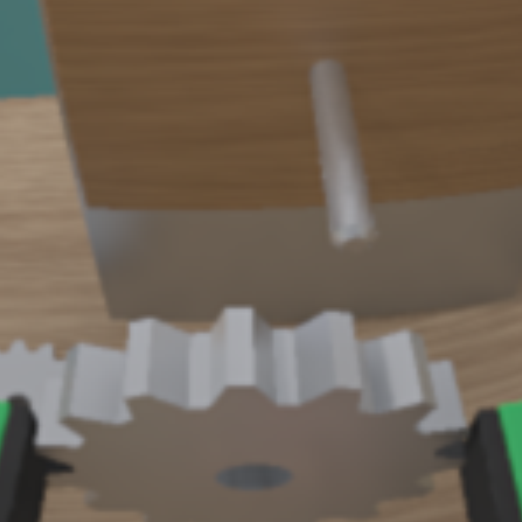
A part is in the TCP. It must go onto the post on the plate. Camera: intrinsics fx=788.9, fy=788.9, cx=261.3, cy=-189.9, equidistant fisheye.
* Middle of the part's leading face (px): [251, 412]
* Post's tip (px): [354, 245]
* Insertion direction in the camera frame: [-0.03, -0.35, 0.94]
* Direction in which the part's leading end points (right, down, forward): [-0.04, -0.34, 0.94]
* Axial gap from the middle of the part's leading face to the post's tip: 36.8 mm
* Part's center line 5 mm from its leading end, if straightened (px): [253, 454]
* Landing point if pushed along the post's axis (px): [245, 166]
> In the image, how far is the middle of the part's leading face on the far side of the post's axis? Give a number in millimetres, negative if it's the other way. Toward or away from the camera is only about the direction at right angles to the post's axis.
-19.8
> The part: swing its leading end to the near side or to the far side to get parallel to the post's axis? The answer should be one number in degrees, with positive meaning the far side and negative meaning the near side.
-1
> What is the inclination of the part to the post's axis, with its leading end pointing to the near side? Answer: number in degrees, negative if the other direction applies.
-1
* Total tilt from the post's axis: 1°
